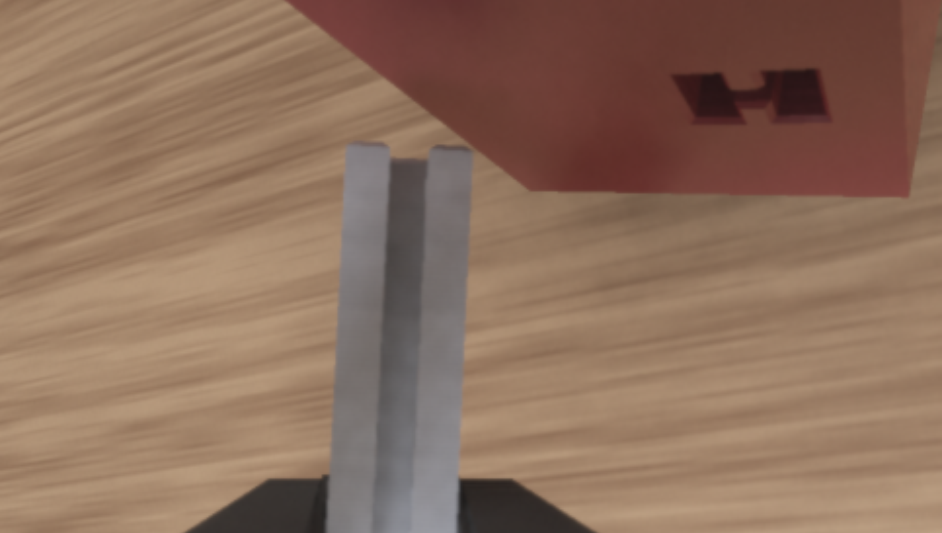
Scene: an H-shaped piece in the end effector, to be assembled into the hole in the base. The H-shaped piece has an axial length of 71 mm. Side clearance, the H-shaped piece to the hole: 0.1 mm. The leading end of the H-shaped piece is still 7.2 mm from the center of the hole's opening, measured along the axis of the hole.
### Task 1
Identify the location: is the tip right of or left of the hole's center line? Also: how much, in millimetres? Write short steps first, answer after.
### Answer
Tip at (408, 161), hole at (748, 99)
Gap along the axis ≈ 7.2 mm
Pushed straight in, it lands at (421, 77)
Its miss has a component of 326.5 px left
Scale that way ≈ 12.29 px/mm
Offset = 326.5 / 12.29 = 26.6 mm
So: left, 26.6 mm

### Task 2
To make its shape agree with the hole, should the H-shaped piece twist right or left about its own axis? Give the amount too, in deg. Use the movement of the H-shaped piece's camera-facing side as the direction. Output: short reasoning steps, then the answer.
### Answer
Across its tip, its midline runs from (356, 159) to (461, 164)
Matched to the hole, that would run from (363, 168) to (456, 155)
So it's rolled about 29° right
So: left, 29 degrees

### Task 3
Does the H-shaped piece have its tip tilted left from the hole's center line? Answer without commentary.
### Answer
yes

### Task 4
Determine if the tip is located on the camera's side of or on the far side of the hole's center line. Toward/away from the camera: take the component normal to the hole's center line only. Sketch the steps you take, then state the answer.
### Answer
Tip at (408, 161), hole at (748, 99)
Gap along the axis ≈ 7.2 mm
Pushed straight in, it lands at (421, 77)
Its miss has a component of 10.6 px away from the camera
Scale that way ≈ 4.4 px/mm
Offset = 10.6 / 4.4 = 2.4 mm
So: far side

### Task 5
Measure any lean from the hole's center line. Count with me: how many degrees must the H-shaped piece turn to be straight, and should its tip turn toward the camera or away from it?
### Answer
3 degrees, toward the camera.
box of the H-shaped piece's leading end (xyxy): [355, 141, 463, 180]
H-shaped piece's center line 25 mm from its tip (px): (394, 453)
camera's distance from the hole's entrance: 8.6 cm
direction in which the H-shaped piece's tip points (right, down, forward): [0.05, -1.00, 0.04]
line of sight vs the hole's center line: 70 degrees
